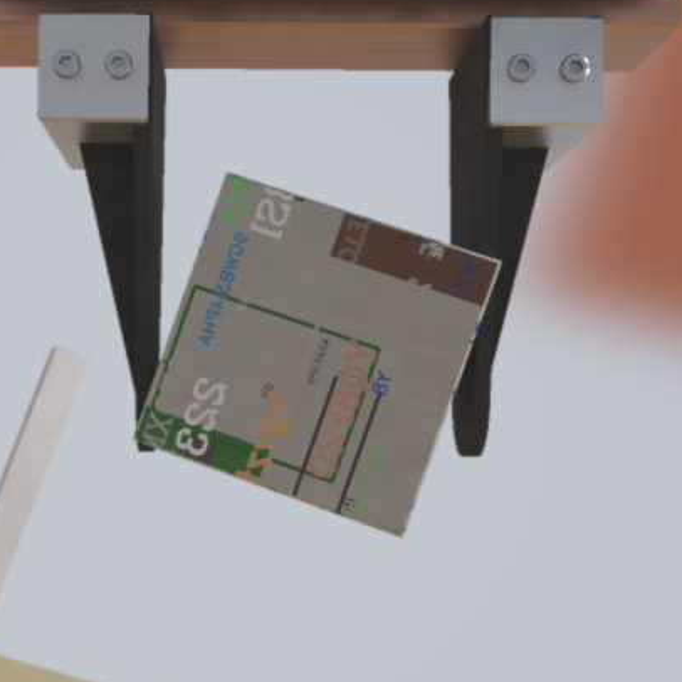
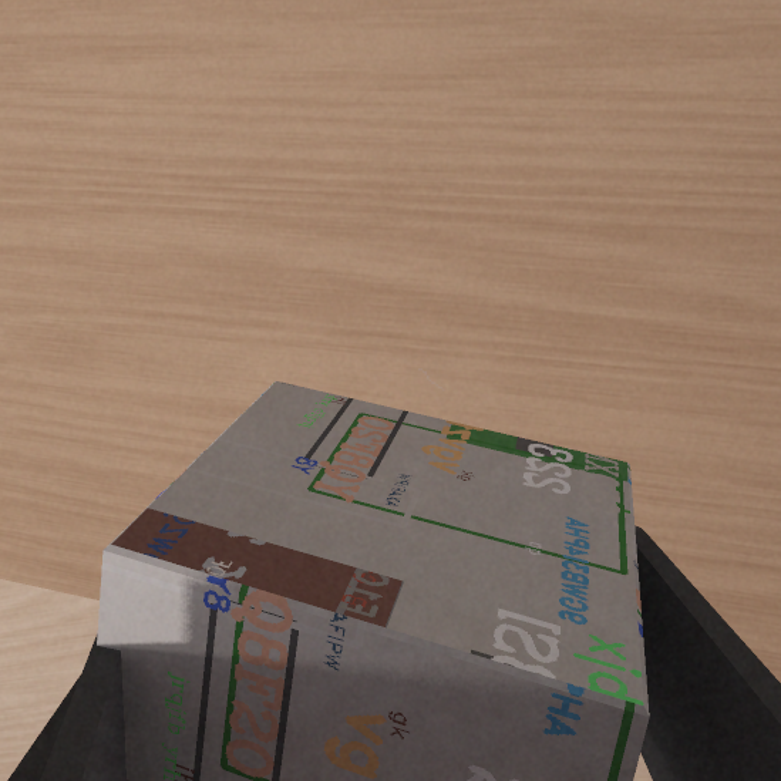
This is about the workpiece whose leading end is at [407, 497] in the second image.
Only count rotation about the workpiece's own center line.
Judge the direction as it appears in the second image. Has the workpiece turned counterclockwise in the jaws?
no

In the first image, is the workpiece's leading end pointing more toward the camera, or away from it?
toward
